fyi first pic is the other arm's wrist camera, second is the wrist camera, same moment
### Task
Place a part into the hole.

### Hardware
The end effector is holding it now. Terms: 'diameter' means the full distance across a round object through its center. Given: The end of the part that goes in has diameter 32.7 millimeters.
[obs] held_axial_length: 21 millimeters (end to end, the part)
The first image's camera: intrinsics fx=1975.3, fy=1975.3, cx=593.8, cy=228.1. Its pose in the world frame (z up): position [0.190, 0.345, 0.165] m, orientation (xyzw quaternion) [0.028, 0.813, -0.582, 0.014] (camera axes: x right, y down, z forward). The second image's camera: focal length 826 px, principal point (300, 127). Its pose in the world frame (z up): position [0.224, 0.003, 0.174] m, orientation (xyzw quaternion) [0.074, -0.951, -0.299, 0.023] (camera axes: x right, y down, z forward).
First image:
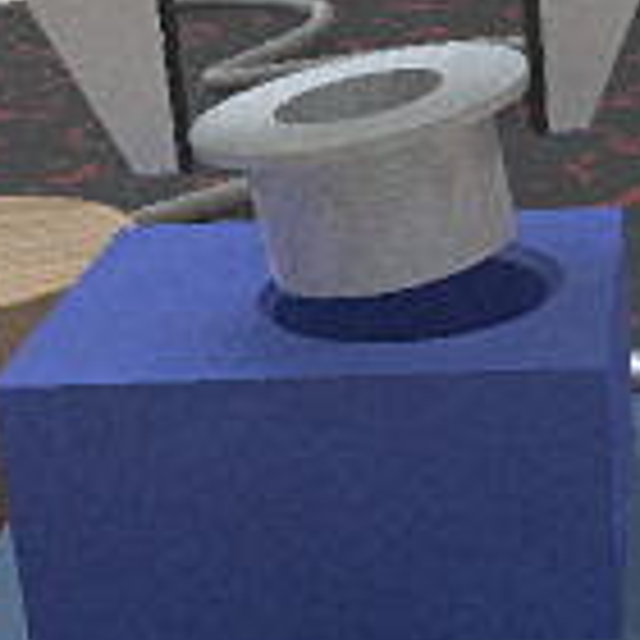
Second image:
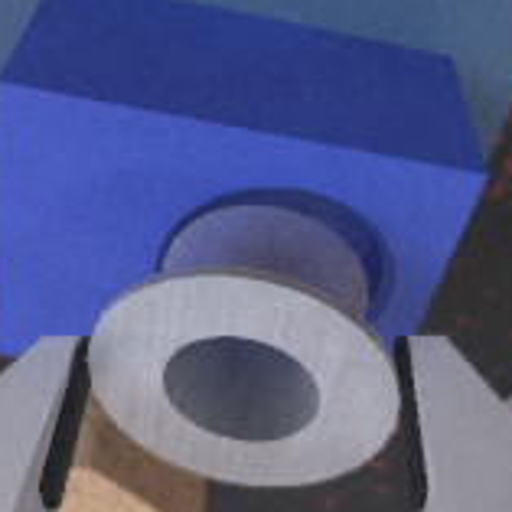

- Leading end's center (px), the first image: (394, 248)
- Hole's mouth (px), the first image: (411, 285)
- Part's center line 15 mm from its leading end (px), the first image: (369, 140)
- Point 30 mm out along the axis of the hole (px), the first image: (390, 62)
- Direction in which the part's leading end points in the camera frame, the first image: [0.18, 0.93, 0.32]
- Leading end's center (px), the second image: (265, 284)
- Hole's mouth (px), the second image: (275, 279)
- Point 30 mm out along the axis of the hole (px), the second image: (270, 438)
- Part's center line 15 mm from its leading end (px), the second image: (248, 357)
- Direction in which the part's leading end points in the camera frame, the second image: [0.13, -0.55, 0.82]
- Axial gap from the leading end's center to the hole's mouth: 4.2 mm
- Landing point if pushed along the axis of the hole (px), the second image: (266, 265)
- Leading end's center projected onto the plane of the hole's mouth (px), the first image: (397, 278)
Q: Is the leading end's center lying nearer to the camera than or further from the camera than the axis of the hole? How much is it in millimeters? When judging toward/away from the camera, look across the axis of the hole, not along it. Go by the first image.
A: 3.1 mm further
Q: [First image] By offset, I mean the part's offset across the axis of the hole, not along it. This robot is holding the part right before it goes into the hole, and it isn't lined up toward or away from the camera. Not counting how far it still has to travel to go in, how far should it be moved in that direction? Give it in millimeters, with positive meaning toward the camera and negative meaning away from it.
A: +3.1 mm
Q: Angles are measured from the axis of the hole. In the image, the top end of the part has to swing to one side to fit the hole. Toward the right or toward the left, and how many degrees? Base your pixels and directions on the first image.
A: Toward the right, 7°
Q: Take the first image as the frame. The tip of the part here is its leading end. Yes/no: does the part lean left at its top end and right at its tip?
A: yes
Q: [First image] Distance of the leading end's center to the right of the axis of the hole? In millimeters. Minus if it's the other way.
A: -1.6
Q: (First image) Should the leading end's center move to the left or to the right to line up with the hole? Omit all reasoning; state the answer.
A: Right
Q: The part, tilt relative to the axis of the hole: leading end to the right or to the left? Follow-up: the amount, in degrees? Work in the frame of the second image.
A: 7 degrees right
